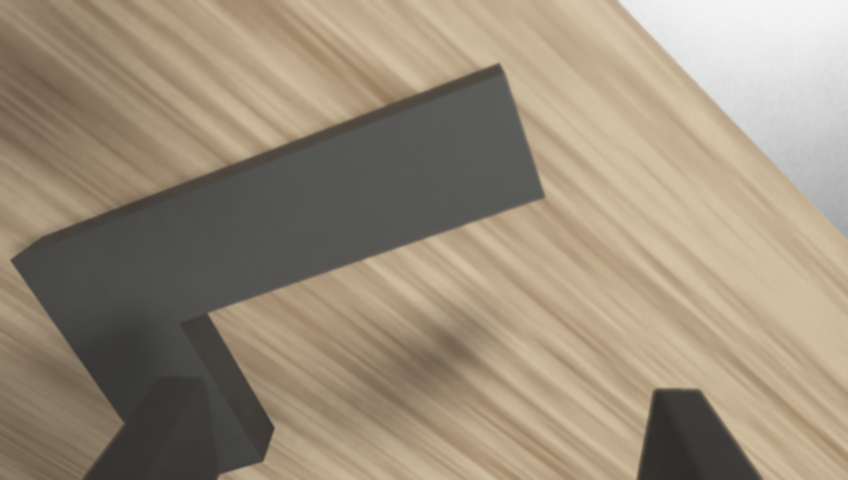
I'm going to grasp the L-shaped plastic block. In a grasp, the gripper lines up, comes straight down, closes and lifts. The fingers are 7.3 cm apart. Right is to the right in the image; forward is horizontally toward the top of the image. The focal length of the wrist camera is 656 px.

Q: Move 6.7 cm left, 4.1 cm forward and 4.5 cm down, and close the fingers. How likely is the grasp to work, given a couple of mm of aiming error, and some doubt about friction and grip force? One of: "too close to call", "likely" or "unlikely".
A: unlikely
